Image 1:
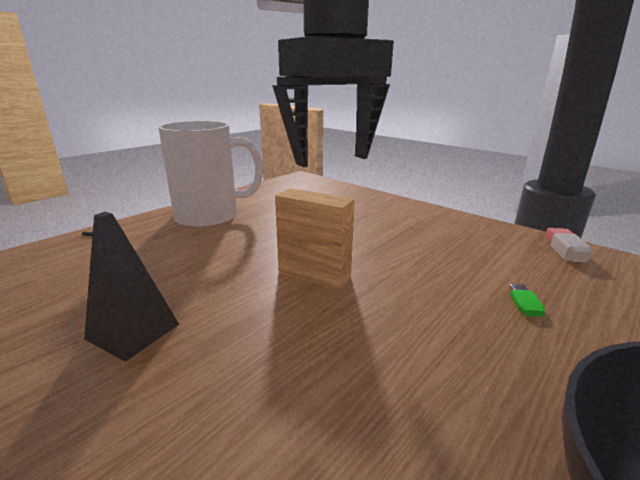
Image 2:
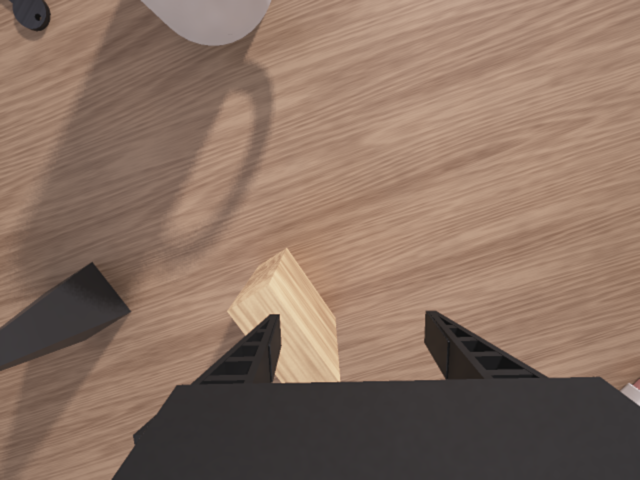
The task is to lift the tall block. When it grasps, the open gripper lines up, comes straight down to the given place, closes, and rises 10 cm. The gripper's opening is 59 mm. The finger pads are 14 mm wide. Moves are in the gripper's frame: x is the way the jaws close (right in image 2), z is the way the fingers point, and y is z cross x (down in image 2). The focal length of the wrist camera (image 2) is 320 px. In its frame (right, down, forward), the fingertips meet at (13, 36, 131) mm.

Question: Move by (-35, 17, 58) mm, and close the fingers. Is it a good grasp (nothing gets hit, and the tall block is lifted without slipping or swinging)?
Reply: Yes
